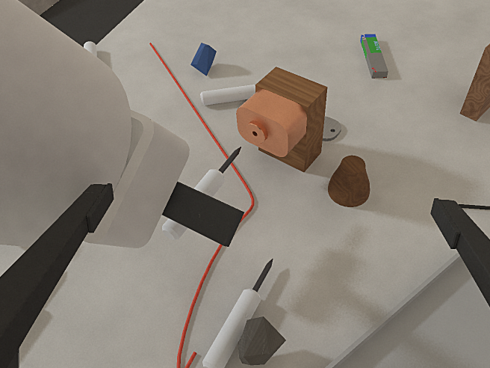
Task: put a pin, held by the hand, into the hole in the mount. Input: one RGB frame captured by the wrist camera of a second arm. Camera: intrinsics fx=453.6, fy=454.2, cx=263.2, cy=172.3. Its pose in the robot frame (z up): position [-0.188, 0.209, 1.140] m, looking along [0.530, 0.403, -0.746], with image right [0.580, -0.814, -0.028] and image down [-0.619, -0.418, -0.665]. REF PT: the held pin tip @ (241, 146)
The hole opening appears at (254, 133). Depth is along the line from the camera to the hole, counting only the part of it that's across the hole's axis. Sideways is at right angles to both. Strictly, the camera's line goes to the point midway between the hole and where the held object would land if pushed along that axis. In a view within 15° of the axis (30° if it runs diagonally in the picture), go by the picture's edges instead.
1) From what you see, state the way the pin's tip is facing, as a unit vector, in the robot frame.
[1.00, 0.09, 0.03]
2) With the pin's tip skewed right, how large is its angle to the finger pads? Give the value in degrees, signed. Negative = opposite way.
0
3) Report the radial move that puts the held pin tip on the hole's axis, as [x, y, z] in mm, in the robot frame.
[0.0, -0.1, -0.1]
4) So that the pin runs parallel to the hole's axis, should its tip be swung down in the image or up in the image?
Down
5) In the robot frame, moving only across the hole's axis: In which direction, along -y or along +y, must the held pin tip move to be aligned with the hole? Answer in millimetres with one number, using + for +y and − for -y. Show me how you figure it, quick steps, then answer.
Move down in the image ≈ 0.2 mm, along [0.00, -0.83, -0.55]
Move farther from the camera ≈ 0.0 mm, along [0.00, 0.55, -0.83]
y: 0.2 × -0.83 + 0.0 × 0.55 = -0.2 mm
=> -0.2
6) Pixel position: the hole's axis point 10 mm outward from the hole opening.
(246, 142)
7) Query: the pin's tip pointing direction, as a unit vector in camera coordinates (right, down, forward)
[0.50, -0.67, 0.54]
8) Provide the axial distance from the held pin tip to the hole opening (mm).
15.8
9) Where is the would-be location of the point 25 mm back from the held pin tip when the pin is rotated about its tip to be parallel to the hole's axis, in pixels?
(217, 169)
